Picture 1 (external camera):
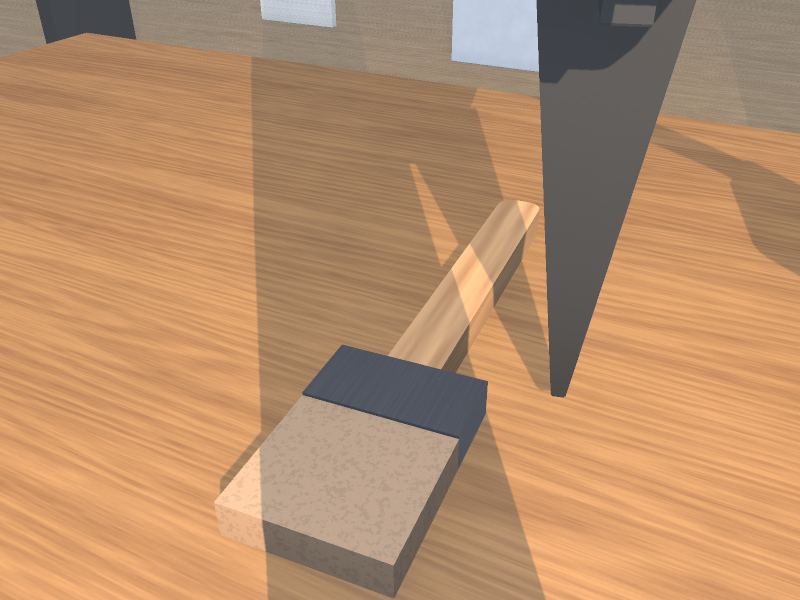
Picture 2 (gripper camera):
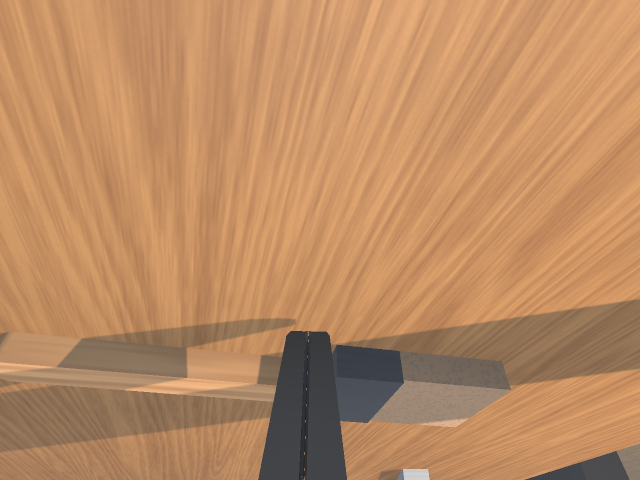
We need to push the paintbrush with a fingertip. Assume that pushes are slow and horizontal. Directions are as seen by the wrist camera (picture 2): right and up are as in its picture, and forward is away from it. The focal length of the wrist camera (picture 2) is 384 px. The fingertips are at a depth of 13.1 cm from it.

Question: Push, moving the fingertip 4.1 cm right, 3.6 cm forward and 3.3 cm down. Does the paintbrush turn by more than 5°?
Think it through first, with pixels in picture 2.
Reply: The push goes from (308, 333) to (406, 389).
In picture 2, it goes mostly right.
The center of mass is at (310, 383).
The push's line passes above the center of mass.
Pushing right, above the center of mass, turns it clockwise.
Answer: Yes
